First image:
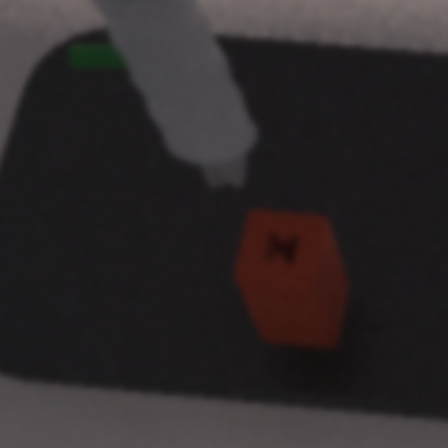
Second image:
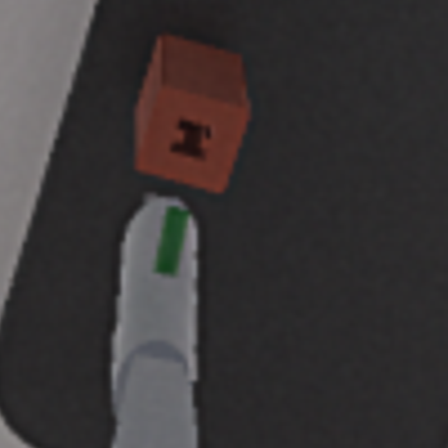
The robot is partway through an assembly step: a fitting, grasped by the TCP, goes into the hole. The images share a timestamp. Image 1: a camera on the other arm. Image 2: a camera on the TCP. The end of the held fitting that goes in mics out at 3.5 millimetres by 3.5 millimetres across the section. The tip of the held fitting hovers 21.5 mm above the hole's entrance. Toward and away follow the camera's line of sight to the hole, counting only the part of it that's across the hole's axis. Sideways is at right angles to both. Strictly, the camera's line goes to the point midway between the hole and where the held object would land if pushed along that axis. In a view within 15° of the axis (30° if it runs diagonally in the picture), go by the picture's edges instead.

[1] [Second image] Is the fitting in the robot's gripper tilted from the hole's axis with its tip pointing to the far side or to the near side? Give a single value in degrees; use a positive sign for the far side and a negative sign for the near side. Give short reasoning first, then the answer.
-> Tip at [162, 208]
30 mm back along its center line: [154, 350]
If it were straight, that would be at [163, 357]
The difference has a component of 7.7 px to the near side
At about 11.11 px/mm, that's 7.7 / 11.11 = 0.7 mm
Its rear end leans asin(0.7 / 30) = 1° that way, so its tip points to the far side
Answer: 1

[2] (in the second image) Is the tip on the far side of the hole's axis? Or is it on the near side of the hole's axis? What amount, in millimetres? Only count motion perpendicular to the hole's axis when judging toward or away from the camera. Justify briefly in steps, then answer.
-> The second image: tip at [162, 208], hole at [192, 139]
The first image: tip at [231, 179], hole at [281, 248]
Let g be the gap along the axis, d the offset away from the second image's camera, and s the offset to the right in the second image
s ≈ -3.2 mm
In the second image it looks 6.4 mm out along the axis: 0.37 g + 0.93 d + 0.02 s = 6.4
In the first image it looks 8.9 mm out along the axis: 0.52 g - 0.17 d + 0.83 s = 8.9
Solving: g = 21.7 mm, d = -1.7 mm
Answer: near side, 1.7 mm

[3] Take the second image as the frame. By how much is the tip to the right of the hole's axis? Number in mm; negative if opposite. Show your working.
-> Tip at [162, 208], hole at [192, 139]
Gap along the axis ≈ 21.5 mm
Pushed straight in, it lands at [161, 125]
Its miss has a component of 30.4 px left
Scale that way ≈ 9.49 px/mm
Offset = 30.4 / 9.49 = 3.2 mm
Answer: -3.2
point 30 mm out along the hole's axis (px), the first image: [226, 109]
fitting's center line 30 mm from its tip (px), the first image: [154, 17]
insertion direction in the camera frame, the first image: [0.00, 0.45, 0.90]
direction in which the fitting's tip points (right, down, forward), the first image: [0.02, 0.42, 0.91]
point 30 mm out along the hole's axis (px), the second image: [197, 262]
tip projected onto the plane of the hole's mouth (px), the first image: [270, 273]
